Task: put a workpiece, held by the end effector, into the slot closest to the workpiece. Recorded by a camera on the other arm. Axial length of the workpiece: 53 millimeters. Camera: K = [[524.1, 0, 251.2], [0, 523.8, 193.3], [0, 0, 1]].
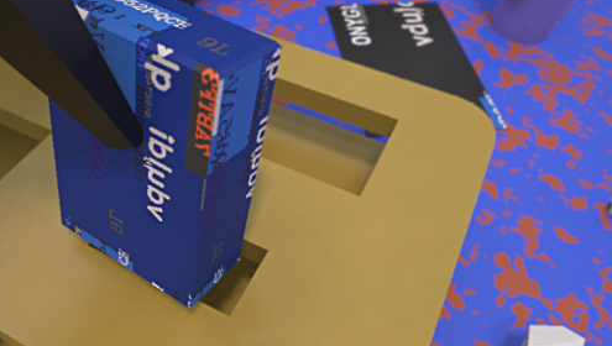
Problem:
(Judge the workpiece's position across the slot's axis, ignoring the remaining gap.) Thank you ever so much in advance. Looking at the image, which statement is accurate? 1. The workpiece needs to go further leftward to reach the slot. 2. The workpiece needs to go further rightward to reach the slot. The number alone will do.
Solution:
2
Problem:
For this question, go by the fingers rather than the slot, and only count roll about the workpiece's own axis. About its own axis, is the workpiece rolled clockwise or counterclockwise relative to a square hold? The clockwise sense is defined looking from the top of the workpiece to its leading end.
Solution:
Clockwise
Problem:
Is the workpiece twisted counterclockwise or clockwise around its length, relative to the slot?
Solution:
Clockwise
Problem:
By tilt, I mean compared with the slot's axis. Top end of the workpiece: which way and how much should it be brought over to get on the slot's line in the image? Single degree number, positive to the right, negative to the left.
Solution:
-11°
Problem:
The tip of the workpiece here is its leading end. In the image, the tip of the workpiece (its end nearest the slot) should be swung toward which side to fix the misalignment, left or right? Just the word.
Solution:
right
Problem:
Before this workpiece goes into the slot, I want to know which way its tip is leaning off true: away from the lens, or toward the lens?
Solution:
Toward the lens
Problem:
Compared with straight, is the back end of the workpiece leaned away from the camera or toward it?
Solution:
Away from the camera
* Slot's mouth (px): (178, 247)
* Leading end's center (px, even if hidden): (150, 244)
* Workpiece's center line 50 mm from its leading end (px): (159, 35)
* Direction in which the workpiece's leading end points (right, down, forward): [-0.15, 0.76, 0.63]
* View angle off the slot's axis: 33°
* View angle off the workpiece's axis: 44°
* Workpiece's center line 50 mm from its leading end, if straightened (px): (106, 66)
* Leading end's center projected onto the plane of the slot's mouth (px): (151, 249)
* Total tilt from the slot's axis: 14°
